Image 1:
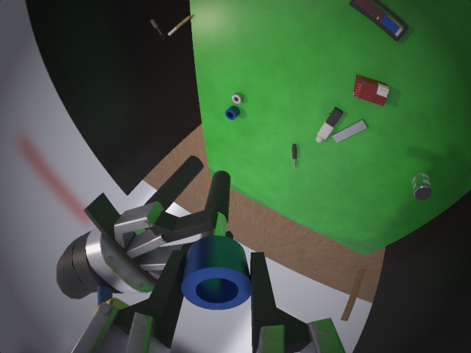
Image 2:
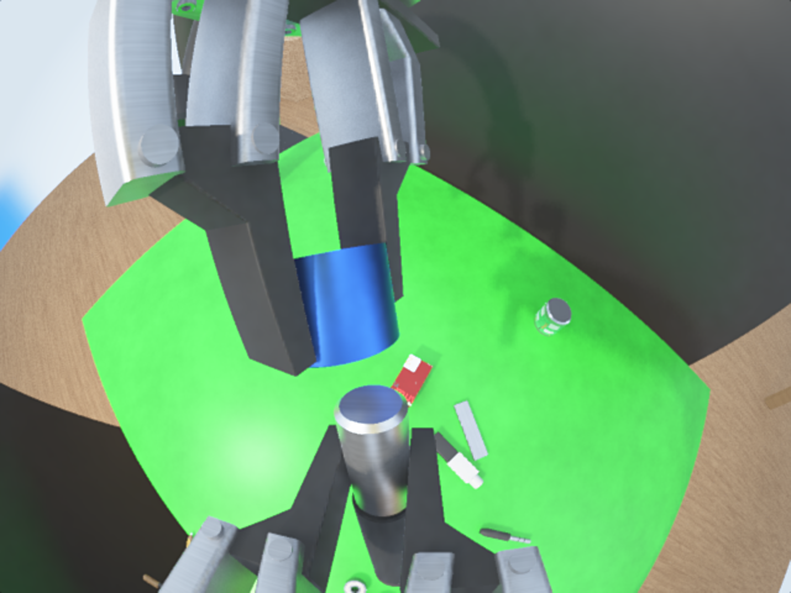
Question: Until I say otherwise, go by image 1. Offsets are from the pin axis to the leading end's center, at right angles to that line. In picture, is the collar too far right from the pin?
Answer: Yes
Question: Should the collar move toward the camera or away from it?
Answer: away
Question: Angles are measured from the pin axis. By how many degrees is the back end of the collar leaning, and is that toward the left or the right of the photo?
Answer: 4°, toward the right.
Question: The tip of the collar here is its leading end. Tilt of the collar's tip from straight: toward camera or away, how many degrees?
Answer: Away, 10°
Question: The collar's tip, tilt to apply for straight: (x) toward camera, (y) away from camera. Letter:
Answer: x
